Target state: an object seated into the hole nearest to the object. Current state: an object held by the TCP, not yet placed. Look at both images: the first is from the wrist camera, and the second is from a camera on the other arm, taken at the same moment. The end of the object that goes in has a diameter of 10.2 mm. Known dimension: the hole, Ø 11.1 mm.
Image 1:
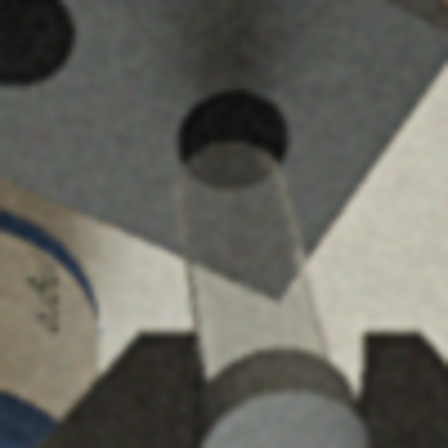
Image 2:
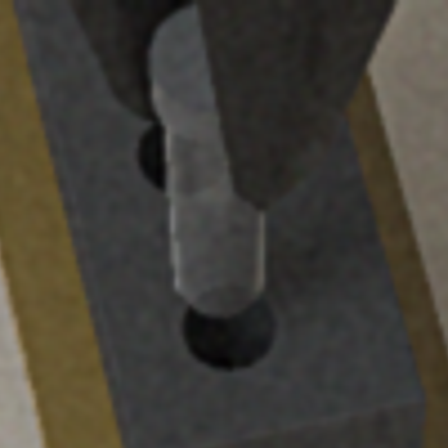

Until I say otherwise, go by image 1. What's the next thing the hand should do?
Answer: Shift the object 1.2 mm right. Then slide it straight in.
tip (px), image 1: (228, 187)
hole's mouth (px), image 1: (233, 141)
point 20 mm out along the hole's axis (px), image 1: (255, 253)
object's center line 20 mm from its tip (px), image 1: (253, 308)
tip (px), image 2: (219, 279)
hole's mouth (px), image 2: (229, 327)
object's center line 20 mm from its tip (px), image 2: (216, 175)
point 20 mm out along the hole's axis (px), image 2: (223, 231)
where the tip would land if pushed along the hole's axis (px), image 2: (222, 320)
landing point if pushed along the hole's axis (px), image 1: (220, 141)

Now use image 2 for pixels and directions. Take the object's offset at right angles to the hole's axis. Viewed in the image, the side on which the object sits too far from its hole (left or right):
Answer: Left

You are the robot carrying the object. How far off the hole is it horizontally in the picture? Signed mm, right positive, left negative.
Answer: -0.8 mm
